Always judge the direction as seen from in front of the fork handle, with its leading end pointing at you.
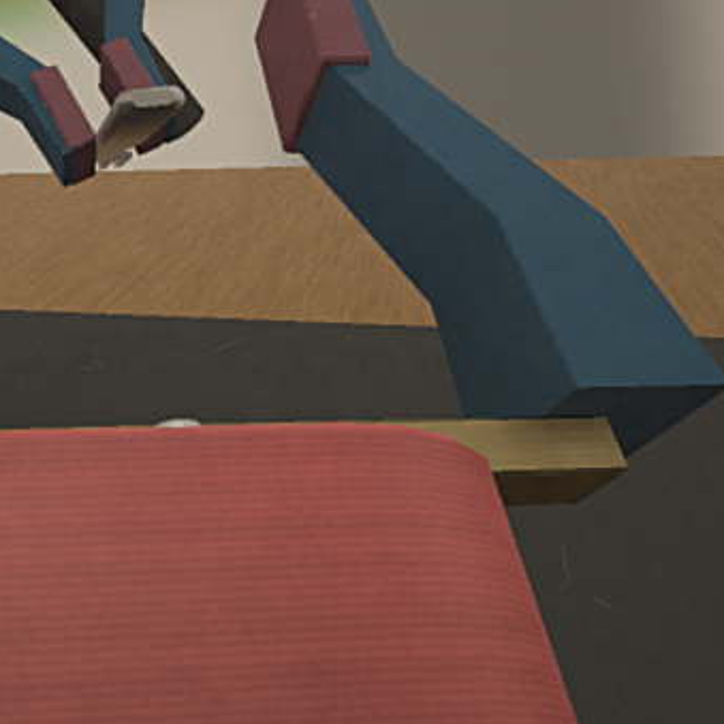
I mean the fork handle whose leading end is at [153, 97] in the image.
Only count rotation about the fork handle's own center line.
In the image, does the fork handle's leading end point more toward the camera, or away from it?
Toward

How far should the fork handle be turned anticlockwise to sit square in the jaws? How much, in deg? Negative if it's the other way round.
18
